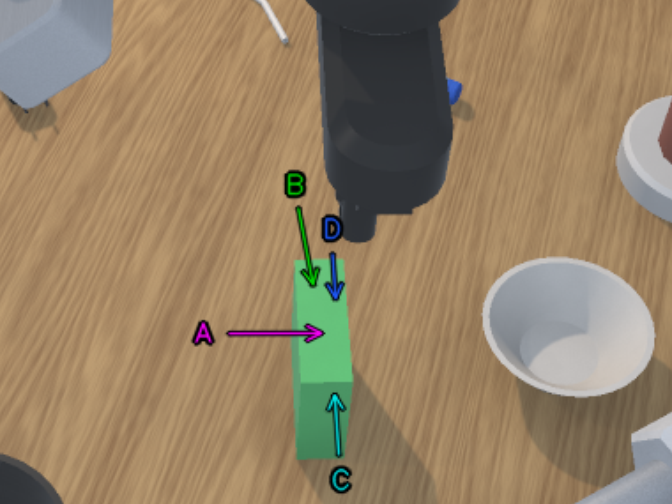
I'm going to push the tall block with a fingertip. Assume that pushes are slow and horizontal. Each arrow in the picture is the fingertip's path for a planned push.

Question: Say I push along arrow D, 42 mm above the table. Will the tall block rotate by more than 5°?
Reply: No
